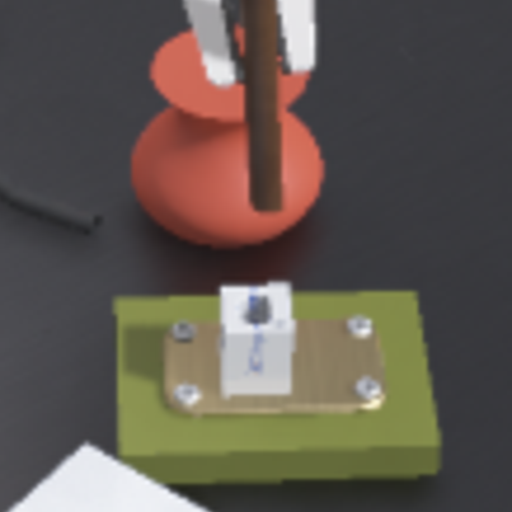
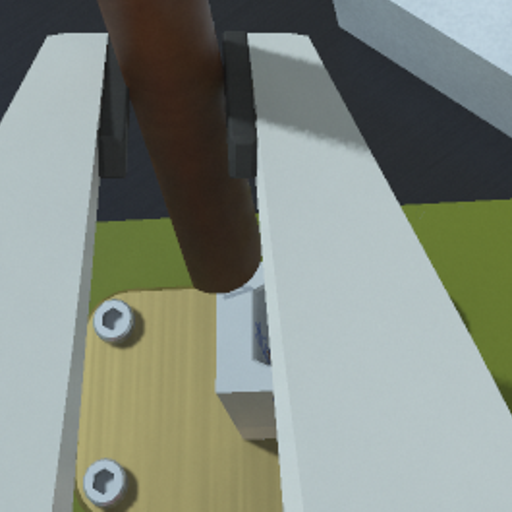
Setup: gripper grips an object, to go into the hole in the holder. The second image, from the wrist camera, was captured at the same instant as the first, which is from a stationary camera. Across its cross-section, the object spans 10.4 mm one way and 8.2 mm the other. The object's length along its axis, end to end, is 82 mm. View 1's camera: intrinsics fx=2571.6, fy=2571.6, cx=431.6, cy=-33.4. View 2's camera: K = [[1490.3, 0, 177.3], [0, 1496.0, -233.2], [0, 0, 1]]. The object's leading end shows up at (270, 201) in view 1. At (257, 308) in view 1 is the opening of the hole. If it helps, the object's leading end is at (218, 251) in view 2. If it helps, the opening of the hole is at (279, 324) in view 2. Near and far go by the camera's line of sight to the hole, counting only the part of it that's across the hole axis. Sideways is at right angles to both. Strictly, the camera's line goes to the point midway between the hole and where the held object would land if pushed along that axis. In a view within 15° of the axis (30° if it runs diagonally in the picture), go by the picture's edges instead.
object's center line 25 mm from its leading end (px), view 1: (267, 122)
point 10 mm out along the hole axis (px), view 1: (258, 279)
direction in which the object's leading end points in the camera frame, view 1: [0.00, 0.81, 0.58]
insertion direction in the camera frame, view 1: [-0.08, 0.82, 0.57]
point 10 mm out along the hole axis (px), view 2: (267, 297)
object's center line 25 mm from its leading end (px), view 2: (192, 159)
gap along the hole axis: 0.0331 m
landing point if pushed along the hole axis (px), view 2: (262, 344)
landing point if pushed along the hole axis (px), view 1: (265, 301)

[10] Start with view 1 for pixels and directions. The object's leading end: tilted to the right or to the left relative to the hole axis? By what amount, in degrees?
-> 4° right

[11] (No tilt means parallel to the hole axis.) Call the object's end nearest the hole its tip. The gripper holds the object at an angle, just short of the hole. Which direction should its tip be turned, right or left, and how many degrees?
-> Left, 4 degrees

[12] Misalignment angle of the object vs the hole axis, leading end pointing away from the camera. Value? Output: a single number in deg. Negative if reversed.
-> 0

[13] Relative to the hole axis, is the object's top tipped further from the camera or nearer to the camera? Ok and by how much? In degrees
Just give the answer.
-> 0°

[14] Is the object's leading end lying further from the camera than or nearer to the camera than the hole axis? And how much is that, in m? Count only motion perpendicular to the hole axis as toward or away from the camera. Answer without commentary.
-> 0.0028 m further

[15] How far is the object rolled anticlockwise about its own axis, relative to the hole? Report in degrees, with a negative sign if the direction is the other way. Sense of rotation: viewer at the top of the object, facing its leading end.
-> +1

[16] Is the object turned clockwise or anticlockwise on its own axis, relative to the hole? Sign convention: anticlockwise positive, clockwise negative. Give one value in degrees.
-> +1
